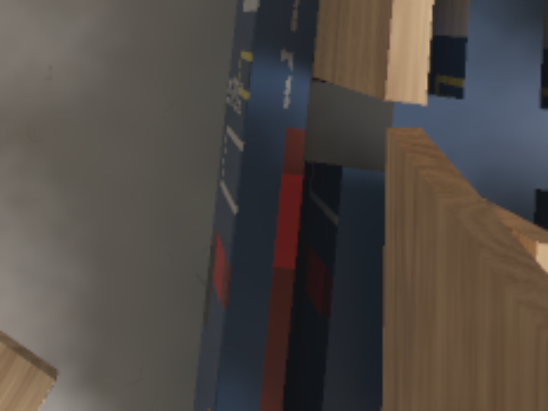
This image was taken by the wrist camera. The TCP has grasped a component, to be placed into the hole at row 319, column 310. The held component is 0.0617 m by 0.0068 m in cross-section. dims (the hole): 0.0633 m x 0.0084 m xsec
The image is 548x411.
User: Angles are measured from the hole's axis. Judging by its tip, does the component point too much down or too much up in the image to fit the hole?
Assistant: up
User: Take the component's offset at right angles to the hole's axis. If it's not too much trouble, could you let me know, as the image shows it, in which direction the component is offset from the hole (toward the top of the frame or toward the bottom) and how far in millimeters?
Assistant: Toward the top of the frame, 11.0 mm
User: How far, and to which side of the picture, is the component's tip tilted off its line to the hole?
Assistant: 2° to the right
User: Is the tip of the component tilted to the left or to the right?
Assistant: The tip is tilted to the right.
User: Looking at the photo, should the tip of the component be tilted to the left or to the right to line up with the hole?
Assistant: To the left.
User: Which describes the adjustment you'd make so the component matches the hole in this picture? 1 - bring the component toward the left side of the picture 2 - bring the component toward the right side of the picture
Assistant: 1
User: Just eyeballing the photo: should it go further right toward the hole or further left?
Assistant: It should go further left.
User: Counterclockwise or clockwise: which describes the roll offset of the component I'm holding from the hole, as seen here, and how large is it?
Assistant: Counterclockwise, 6°.
